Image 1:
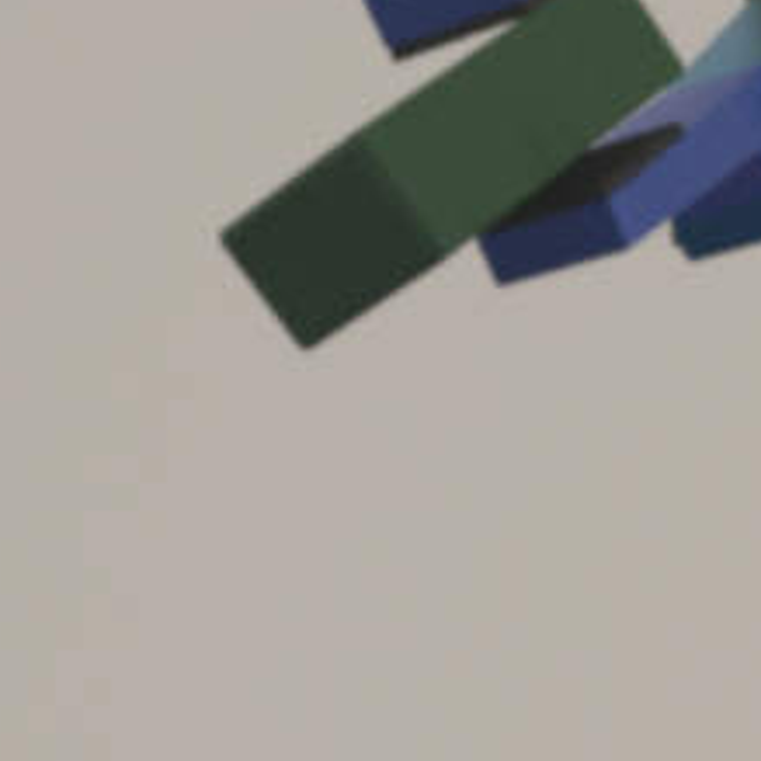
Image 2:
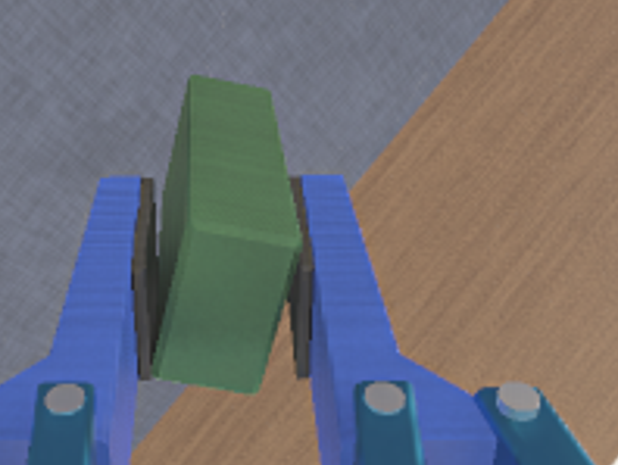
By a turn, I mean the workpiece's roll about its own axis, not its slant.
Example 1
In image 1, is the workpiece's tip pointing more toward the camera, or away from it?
Toward
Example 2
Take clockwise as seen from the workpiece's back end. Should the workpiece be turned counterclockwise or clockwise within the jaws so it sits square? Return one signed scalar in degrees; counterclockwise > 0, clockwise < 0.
13
